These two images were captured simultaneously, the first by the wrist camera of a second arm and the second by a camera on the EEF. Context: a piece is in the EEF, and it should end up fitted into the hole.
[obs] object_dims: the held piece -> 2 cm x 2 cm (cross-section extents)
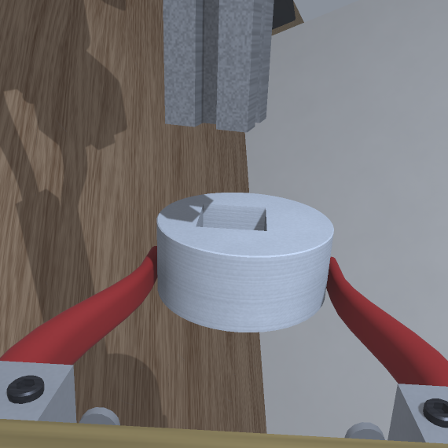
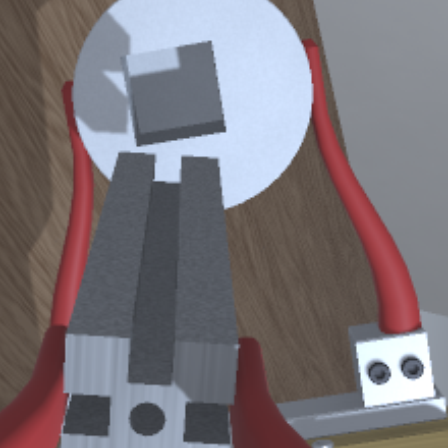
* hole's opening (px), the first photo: (233, 216)
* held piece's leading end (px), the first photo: (218, 120)
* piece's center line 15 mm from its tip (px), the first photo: (220, 57)
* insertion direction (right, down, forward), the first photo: [-0.06, 0.93, 0.35]
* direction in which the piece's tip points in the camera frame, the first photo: [-0.05, 0.92, 0.38]
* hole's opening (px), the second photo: (173, 94)
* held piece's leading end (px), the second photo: (165, 202)
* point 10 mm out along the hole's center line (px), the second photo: (173, 99)
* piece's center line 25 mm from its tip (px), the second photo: (162, 235)
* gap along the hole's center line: 31.9 mm
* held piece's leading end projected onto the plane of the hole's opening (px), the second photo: (168, 174)
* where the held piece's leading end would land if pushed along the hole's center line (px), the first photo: (214, 237)
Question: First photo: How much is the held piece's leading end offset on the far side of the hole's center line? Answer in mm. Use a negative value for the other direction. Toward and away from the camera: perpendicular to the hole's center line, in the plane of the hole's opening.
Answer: -17.6
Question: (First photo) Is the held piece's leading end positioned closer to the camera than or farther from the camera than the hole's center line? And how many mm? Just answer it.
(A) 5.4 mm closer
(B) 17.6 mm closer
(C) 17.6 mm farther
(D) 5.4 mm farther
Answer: B
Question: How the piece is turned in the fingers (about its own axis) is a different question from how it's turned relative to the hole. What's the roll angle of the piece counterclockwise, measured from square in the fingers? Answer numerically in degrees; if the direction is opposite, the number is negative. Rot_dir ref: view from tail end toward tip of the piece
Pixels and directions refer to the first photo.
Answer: 0
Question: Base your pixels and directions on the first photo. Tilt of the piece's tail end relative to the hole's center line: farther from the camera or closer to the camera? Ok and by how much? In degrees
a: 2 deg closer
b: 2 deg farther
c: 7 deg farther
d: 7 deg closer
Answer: a
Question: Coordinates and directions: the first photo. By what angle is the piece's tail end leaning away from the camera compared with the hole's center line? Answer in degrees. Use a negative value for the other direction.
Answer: -2
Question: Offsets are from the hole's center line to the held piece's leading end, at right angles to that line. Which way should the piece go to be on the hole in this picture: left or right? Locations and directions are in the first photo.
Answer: right
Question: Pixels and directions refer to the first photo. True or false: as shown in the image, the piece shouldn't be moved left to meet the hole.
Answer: True
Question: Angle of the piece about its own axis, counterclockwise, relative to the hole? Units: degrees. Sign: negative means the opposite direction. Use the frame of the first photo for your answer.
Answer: -13
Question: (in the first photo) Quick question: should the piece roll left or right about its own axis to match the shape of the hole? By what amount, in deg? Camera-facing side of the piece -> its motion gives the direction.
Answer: 13 deg right
